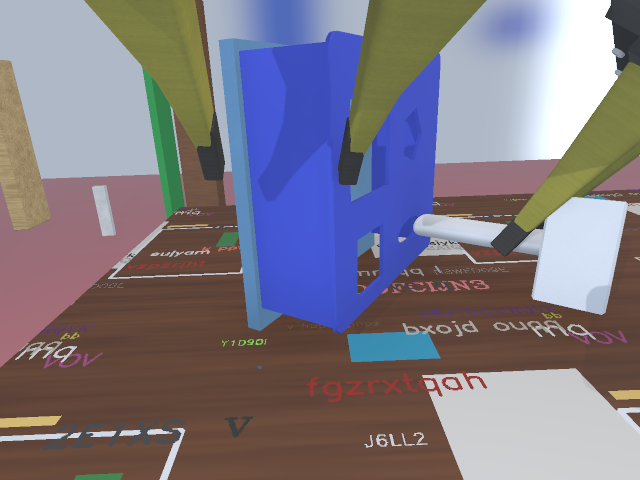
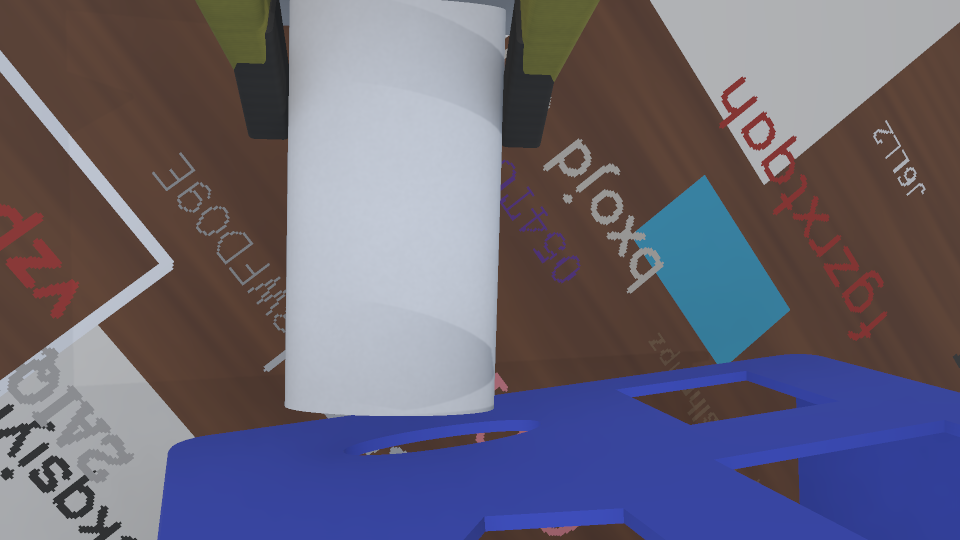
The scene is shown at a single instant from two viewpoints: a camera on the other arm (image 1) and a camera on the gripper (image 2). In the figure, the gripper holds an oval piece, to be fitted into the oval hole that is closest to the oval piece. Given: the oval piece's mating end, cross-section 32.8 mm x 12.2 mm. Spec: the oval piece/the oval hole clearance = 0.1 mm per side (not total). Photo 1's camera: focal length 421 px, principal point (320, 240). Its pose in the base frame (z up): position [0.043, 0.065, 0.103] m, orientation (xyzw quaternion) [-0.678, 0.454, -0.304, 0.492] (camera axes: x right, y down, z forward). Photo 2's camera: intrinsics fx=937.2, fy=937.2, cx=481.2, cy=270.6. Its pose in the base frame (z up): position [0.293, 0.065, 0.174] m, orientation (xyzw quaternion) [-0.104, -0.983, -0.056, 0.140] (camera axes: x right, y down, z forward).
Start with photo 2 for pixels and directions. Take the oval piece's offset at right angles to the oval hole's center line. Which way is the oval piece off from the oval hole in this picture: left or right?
left

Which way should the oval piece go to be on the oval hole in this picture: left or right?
right

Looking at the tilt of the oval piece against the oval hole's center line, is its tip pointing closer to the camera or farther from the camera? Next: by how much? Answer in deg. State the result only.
0.8° closer

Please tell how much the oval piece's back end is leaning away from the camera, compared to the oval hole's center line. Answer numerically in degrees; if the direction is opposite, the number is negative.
0.8

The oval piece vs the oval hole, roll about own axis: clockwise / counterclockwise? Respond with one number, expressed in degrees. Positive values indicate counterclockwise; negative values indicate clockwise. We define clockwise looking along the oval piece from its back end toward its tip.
-12.4

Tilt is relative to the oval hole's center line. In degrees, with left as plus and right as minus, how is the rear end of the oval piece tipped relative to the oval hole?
-5.7°

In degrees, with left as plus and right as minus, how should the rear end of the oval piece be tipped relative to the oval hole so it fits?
+5.7°

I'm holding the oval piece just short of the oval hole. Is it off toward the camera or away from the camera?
It's off toward the camera.
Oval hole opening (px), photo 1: (409, 229)
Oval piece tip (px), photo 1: (425, 224)
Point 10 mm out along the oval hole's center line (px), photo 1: (426, 231)
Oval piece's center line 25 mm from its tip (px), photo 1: (470, 231)
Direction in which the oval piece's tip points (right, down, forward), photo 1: [-0.80, -0.17, 0.58]
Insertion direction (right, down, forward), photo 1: [-0.86, -0.14, 0.50]
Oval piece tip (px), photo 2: (390, 406)
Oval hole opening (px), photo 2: (444, 436)
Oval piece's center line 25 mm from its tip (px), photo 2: (393, 248)
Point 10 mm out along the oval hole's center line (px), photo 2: (440, 376)
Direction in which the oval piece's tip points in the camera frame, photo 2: [-0.03, 1.00, 0.08]
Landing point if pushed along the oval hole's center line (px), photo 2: (393, 446)
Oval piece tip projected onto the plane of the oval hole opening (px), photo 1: (414, 223)

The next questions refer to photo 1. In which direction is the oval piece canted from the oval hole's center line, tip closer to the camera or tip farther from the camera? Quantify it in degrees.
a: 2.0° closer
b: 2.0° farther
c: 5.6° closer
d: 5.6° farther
d
